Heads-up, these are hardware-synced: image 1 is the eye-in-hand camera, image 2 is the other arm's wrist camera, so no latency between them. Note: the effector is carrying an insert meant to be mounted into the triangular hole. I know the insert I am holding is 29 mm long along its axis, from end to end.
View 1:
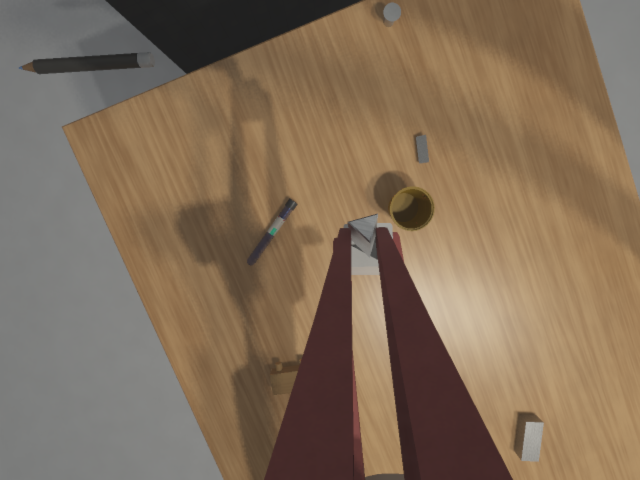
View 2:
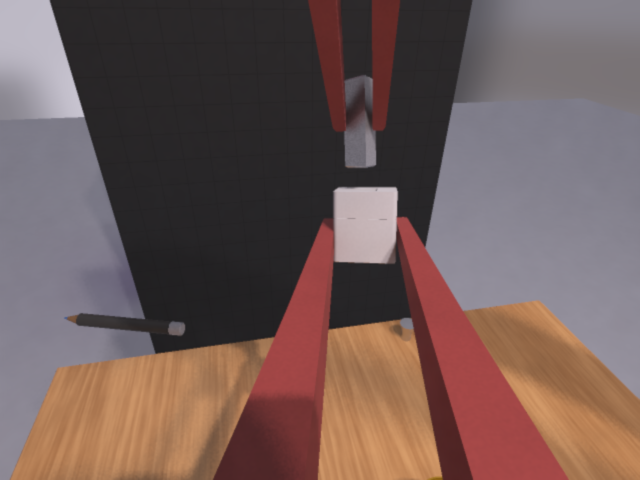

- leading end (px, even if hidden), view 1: (365, 243)
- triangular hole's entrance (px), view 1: (368, 244)
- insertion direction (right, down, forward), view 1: [0.08, 0.23, 0.97]
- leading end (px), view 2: (362, 167)
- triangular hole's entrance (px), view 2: (366, 189)
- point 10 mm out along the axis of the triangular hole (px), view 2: (366, 160)
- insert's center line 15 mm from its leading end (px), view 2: (361, 121)
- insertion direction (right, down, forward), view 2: [0.01, 0.98, 0.21]
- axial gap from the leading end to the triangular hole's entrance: 7.7 mm
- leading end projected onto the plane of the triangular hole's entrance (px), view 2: (362, 189)
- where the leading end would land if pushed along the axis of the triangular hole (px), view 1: (365, 247)
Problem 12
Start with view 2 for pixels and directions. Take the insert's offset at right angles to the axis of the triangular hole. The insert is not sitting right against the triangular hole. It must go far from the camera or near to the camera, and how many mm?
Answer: Far from the camera, by 1.1 mm.
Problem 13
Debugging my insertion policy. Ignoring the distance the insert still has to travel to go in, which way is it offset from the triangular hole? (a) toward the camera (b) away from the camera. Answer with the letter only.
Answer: a
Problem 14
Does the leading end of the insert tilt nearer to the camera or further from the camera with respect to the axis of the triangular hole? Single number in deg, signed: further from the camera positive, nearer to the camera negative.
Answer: 1
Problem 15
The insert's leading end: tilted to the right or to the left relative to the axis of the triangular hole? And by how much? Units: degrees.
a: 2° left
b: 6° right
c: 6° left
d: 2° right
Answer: d
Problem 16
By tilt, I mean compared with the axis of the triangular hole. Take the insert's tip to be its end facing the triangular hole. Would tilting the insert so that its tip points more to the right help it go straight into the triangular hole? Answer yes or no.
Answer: no
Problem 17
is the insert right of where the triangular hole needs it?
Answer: no
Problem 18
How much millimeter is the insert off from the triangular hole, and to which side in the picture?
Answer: 1.4 mm to the left
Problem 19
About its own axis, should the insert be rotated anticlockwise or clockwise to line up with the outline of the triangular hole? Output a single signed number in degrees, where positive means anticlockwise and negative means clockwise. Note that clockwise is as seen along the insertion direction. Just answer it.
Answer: 16
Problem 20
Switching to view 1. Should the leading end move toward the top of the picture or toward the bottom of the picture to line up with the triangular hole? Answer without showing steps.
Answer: up
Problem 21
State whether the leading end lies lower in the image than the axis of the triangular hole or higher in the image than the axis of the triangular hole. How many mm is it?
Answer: 1.2 mm lower
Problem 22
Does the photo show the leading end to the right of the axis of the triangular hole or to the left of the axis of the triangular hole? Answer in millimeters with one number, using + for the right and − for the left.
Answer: -1.3
